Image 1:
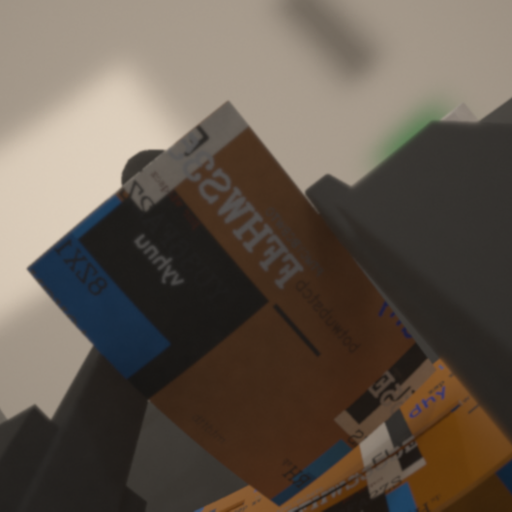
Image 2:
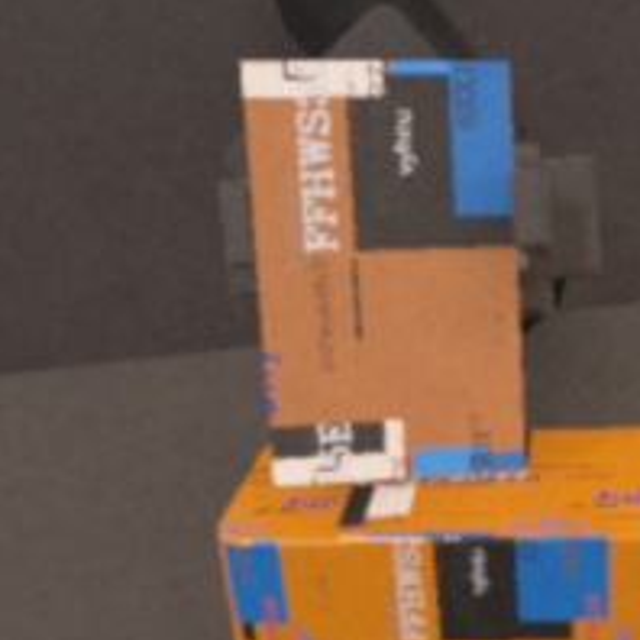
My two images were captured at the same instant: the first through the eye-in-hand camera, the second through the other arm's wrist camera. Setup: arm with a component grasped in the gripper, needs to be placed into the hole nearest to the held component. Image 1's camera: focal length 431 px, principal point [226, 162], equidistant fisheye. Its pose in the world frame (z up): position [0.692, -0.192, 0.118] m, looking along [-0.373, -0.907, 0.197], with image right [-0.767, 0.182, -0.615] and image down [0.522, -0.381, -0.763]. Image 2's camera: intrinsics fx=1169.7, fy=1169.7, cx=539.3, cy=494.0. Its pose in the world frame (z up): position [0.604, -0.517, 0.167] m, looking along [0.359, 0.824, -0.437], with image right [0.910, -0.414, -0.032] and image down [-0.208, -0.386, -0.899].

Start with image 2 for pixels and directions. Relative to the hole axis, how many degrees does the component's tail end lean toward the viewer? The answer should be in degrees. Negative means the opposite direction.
-15.4

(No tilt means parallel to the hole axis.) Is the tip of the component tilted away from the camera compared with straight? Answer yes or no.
no

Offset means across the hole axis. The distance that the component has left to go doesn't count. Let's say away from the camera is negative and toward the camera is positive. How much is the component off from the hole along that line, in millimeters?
+6.5 mm

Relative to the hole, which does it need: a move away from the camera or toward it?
away

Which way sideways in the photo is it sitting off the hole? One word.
left

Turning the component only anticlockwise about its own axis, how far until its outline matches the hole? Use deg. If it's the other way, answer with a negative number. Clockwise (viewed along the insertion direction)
-12.9

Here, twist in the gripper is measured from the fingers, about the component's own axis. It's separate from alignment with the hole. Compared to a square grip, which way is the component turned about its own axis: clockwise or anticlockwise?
Anticlockwise

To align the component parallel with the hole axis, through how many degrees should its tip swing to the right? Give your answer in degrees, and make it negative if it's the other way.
1.8

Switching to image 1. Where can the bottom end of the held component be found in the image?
[360, 442]

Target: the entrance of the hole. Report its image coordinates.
[365, 469]

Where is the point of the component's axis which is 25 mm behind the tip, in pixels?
[306, 388]

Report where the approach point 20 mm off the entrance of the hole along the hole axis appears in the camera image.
[319, 418]

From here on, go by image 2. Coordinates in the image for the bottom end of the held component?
[402, 477]

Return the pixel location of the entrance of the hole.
[416, 480]

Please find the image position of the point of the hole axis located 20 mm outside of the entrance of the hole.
[409, 397]

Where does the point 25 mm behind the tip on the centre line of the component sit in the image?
[395, 362]

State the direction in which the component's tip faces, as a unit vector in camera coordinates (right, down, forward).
[0.04, 0.98, 0.18]

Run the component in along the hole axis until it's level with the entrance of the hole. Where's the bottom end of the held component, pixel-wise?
[403, 494]

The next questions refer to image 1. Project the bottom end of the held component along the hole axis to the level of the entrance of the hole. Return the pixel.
[368, 451]
